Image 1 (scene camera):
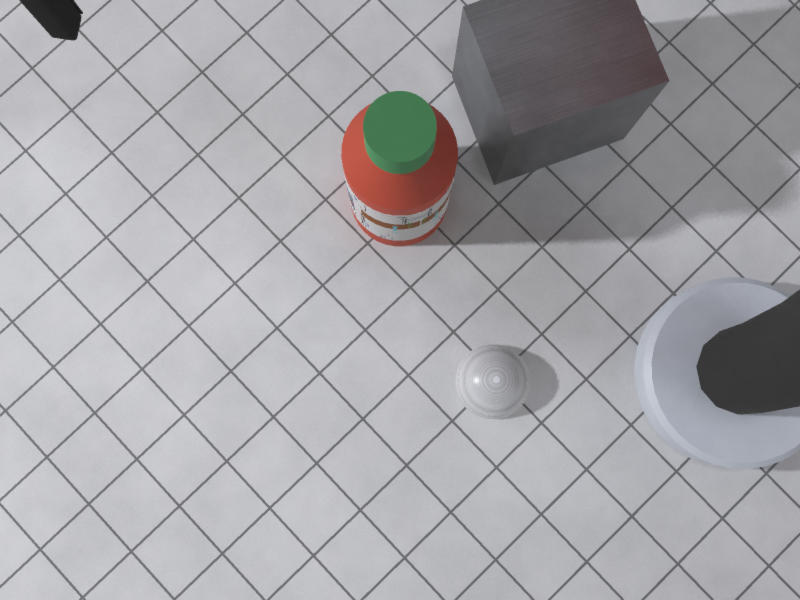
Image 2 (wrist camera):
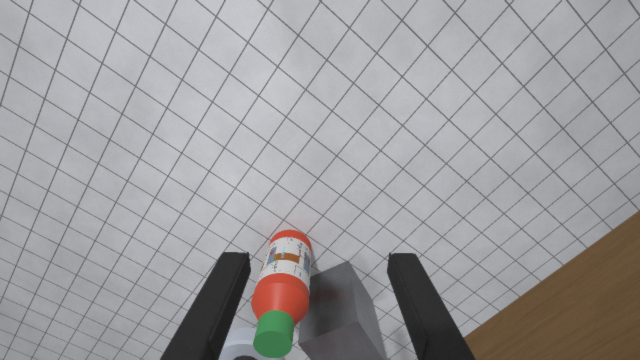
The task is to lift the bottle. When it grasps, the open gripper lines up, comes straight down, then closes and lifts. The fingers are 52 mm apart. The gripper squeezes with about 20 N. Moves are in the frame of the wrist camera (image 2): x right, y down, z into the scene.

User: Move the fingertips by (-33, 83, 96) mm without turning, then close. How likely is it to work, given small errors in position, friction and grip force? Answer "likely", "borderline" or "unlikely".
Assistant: likely

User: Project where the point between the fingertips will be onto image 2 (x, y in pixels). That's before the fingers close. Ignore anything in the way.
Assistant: (275, 329)
